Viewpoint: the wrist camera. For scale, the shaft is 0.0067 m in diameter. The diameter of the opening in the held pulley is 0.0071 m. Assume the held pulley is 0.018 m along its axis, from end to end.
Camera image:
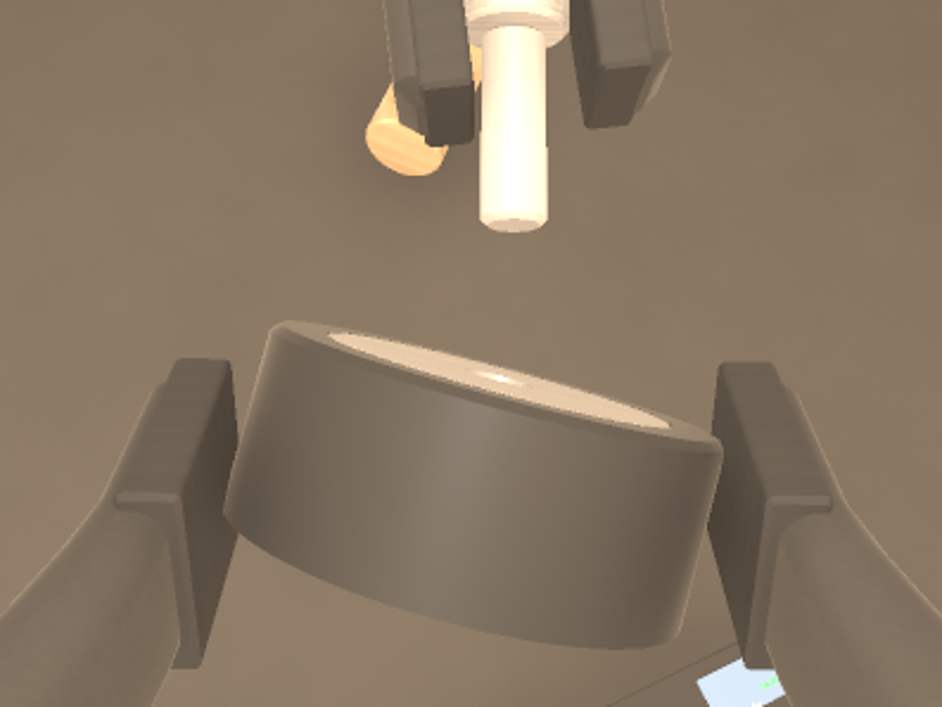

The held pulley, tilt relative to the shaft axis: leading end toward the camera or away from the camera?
Toward
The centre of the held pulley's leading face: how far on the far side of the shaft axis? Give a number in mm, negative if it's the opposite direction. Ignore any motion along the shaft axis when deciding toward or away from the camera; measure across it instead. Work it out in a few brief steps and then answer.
Leading end at [498, 378], shaft at [513, 225]
Gap along the axis ≈ 15.3 mm
Pushed straight on, it lands at [499, 225]
Its miss has a component of 0.3 px toward the camera
Scale that way ≈ 2.54 px/mm
Offset = 0.3 / 2.54 = 0.1 mm
=> -0.1
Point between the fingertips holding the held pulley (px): [474, 438]
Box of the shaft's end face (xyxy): [487, 218, 540, 232]
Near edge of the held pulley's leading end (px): [483, 394]
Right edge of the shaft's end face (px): [540, 225]
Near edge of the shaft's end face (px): [514, 218]
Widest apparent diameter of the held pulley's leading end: 469 px
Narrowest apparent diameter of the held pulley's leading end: 33 px
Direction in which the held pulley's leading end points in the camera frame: [0.26, -0.97, 0.06]
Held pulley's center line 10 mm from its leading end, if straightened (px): [498, 483]
